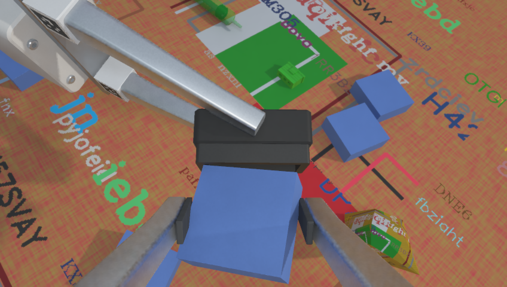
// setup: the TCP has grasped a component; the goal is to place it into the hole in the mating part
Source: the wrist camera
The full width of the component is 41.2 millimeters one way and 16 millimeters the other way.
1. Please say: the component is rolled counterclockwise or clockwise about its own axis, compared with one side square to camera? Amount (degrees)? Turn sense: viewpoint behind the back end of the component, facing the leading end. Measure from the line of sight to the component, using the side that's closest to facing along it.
counterclockwise, 20°
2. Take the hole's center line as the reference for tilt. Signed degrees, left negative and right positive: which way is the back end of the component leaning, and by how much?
-12°
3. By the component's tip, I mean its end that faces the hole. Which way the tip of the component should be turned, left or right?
It should be turned to the left.
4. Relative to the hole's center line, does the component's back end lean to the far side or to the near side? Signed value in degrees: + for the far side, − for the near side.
-11
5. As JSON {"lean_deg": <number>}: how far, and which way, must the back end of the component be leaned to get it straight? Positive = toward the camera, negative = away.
{"lean_deg": -11}
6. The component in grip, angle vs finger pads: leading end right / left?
right
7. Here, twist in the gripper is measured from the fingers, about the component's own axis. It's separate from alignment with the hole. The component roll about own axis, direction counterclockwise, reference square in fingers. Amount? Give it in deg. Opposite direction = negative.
17
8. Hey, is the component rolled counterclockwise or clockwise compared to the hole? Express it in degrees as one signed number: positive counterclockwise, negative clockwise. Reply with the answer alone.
18
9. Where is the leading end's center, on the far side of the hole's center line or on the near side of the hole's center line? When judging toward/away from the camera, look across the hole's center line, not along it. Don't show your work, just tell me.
near side
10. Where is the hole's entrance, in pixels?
[252, 168]
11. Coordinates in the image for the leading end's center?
[253, 176]
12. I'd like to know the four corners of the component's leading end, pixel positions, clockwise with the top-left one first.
[203, 164], [297, 172], [302, 187], [216, 179]
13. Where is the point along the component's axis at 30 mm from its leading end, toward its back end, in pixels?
[237, 245]
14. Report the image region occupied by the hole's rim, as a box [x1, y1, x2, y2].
[204, 164, 300, 172]
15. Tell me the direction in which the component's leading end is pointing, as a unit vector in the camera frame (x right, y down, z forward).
[0.20, -0.87, 0.45]
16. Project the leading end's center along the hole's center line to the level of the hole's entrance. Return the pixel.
[253, 165]
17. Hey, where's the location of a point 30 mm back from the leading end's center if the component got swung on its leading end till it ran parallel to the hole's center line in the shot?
[252, 248]
